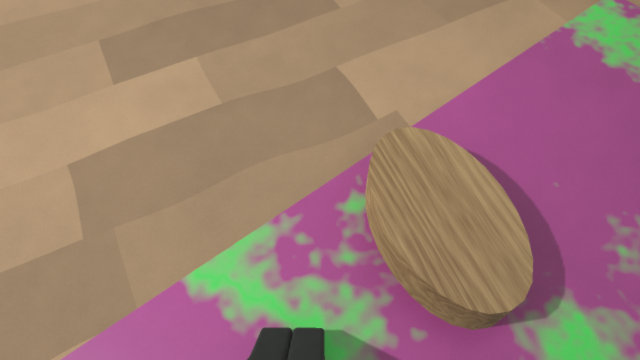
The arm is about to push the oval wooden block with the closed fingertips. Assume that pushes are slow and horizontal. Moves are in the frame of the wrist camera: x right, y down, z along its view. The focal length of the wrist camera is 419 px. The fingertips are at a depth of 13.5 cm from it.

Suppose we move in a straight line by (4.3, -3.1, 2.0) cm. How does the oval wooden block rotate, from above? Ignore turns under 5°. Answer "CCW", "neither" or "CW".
neither

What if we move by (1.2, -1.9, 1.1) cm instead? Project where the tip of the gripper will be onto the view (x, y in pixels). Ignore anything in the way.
(329, 276)
